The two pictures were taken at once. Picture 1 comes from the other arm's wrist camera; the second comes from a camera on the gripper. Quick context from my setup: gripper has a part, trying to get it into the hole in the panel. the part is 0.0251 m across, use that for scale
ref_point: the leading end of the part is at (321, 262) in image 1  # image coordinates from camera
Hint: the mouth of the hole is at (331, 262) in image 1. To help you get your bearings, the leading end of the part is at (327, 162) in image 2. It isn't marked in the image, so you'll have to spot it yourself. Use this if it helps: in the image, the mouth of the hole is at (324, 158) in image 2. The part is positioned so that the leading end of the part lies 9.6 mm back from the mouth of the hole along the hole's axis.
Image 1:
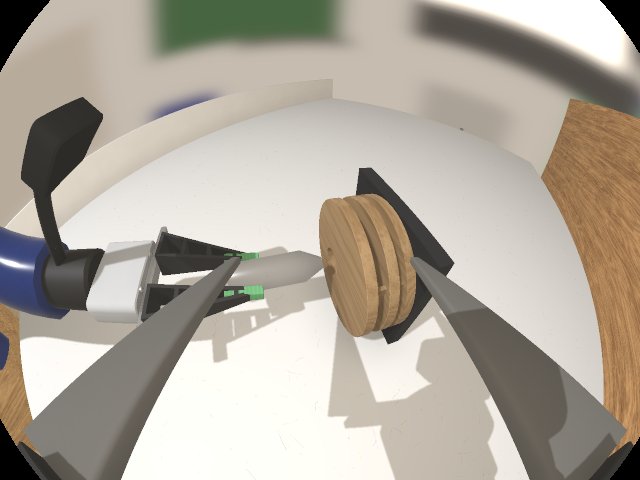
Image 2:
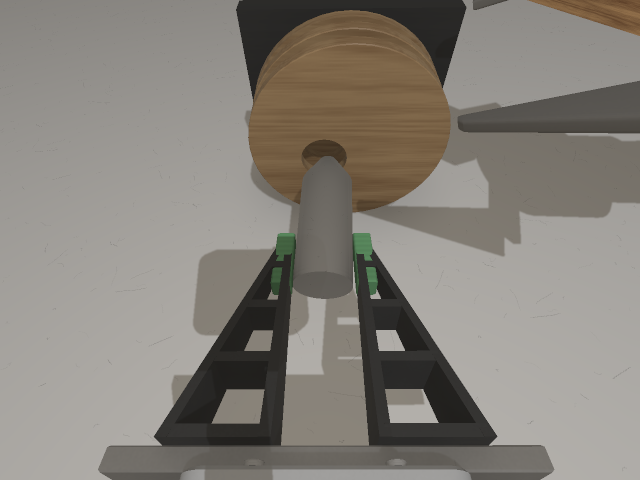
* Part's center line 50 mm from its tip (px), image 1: (258, 274)
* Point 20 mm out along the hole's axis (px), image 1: (308, 267)
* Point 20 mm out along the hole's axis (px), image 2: (324, 184)
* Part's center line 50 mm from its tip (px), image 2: (324, 240)
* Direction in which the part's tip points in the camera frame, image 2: [0.04, -0.84, 0.54]
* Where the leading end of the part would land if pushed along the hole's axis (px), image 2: (327, 150)
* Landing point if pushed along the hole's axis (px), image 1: (333, 260)
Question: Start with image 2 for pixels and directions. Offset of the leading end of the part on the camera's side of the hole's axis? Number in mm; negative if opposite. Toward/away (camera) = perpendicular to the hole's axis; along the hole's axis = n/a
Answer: 5.4
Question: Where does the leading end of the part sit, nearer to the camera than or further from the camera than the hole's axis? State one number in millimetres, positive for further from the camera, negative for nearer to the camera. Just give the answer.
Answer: -5.4
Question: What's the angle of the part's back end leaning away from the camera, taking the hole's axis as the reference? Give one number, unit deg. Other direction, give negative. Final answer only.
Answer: 2
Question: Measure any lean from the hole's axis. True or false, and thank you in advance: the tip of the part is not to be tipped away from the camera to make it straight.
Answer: False
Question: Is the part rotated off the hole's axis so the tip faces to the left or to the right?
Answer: Right
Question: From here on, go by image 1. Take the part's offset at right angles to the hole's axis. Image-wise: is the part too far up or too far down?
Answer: Too far up
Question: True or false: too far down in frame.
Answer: False
